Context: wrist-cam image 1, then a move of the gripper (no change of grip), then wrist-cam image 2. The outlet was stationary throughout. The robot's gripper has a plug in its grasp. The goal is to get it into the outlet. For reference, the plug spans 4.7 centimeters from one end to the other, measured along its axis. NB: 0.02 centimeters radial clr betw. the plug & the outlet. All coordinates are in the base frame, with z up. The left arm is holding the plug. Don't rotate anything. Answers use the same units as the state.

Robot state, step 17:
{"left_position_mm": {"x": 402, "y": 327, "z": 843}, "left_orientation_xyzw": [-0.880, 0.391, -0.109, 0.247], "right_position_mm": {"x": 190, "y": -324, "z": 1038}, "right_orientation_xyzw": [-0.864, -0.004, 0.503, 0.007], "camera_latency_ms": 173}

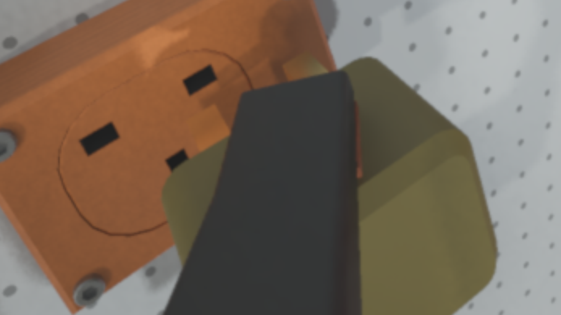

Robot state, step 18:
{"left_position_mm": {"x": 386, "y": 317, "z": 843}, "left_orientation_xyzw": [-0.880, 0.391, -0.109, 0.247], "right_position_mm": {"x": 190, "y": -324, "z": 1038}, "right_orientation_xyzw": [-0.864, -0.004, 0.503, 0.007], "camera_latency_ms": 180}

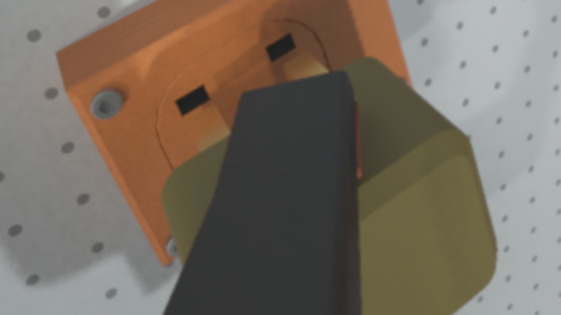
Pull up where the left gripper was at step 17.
{"x": 402, "y": 327, "z": 843}

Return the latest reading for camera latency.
180 ms
